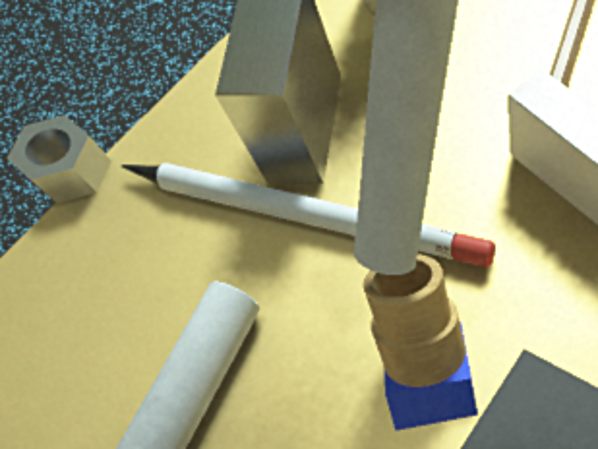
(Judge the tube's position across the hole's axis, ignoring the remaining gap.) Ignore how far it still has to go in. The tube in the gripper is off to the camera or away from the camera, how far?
To the camera, 2.1 mm.
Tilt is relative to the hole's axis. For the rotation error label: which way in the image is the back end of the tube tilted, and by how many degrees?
Right, 21°
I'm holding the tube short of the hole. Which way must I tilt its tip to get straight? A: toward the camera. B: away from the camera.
B
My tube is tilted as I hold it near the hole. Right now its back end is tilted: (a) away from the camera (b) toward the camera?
a
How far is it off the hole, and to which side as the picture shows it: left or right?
3.1 mm to the left
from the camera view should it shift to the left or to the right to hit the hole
to the right
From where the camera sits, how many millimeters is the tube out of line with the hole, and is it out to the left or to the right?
3.1 mm, to the left
